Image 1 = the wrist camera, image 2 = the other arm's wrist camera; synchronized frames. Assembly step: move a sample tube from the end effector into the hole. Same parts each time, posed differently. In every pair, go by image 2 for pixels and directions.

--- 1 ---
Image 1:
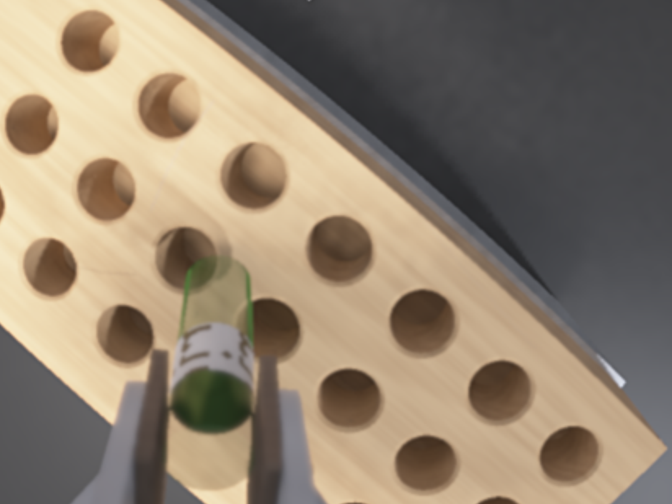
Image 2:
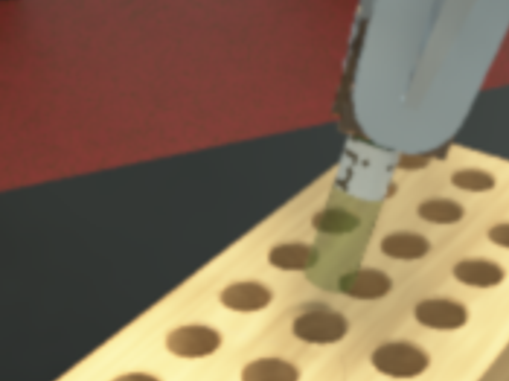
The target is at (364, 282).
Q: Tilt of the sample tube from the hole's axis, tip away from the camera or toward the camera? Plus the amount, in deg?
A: Toward, 15°
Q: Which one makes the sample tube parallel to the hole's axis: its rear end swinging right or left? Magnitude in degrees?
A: Left, 14°
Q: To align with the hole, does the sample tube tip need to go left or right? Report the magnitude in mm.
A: Right, 7.6 mm
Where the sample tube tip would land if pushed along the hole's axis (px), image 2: (325, 303)
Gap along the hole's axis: 5.3 mm

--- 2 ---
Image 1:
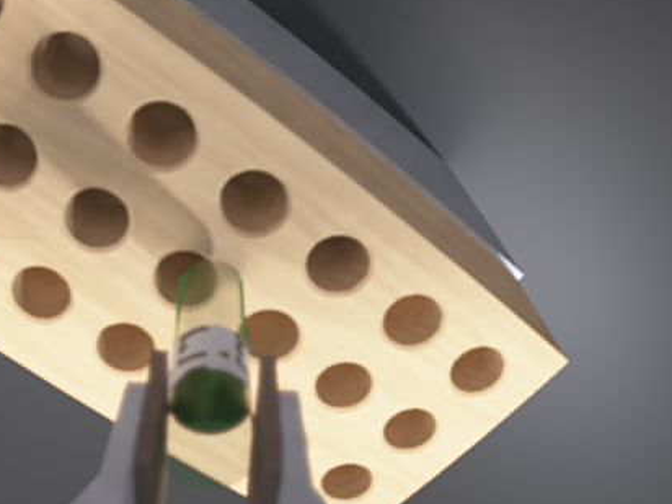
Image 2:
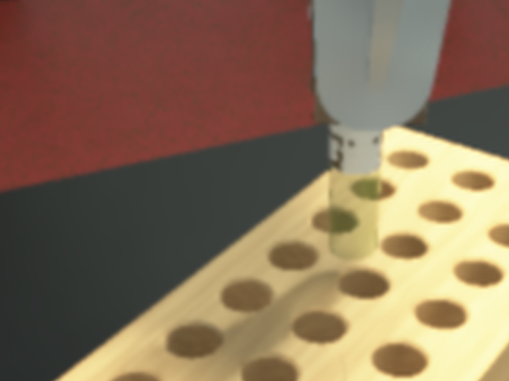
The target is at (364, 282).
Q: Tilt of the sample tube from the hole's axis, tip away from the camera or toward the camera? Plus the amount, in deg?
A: Toward, 2°
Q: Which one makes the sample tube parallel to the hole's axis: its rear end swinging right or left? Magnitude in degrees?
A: Right, 2°
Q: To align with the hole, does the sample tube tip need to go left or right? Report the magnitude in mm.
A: Right, 3.0 mm
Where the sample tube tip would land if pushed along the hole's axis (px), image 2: (350, 270)
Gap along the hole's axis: 5.5 mm

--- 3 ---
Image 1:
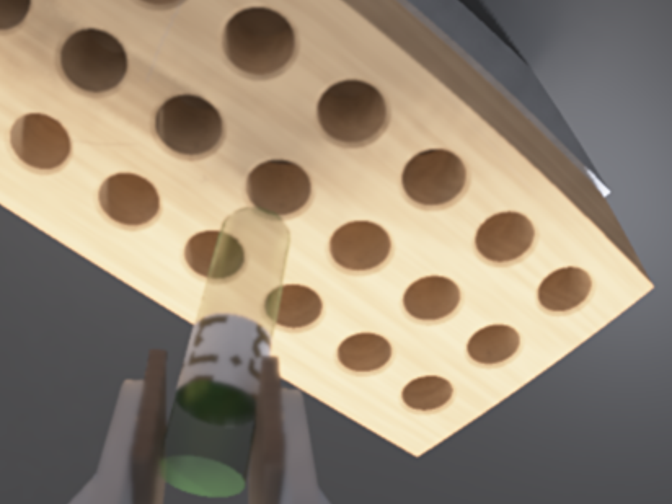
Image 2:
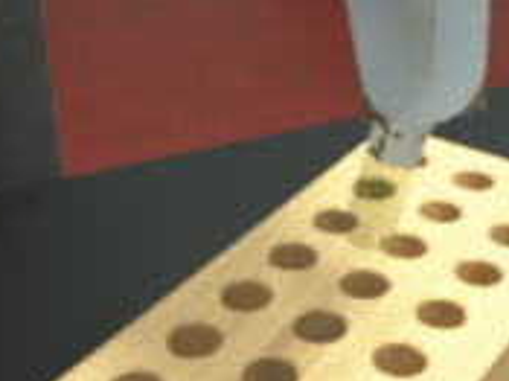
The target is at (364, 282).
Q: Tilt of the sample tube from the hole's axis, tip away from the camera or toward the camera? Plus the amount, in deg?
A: Away, 3°
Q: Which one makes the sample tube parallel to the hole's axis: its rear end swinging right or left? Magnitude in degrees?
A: Left, 11°
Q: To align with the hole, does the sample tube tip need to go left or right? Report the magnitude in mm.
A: Right, 0.5 mm
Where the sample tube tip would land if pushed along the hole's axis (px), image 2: (361, 290)
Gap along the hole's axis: 13.0 mm

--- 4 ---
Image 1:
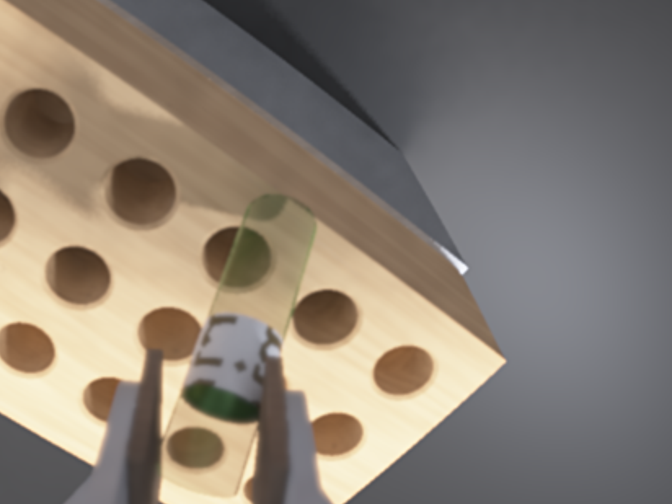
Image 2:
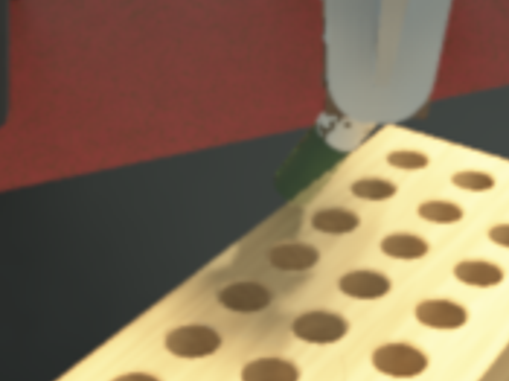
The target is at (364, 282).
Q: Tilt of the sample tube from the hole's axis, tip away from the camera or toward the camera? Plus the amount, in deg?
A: Away, 14°
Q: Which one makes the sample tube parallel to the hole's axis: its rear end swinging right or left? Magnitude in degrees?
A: Left, 28°
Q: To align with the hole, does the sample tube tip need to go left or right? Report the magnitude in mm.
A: Right, 17.0 mm
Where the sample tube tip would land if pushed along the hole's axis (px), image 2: (291, 205)
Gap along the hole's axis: 4.3 mm
